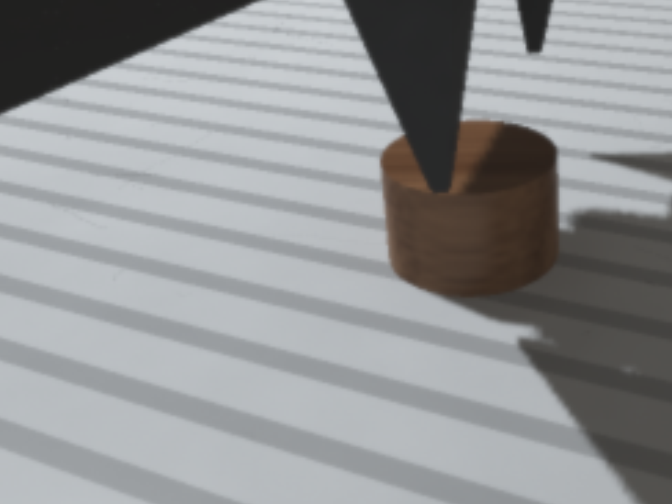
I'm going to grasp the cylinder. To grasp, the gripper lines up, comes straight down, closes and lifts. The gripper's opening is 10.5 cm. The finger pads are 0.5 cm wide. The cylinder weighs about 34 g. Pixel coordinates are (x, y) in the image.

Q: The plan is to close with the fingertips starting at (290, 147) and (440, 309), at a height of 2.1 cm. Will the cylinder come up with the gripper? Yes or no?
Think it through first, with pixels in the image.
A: Way in: clear.
Between the pads: nothing. They close 0.8 cm to the side of it.
Answer: No
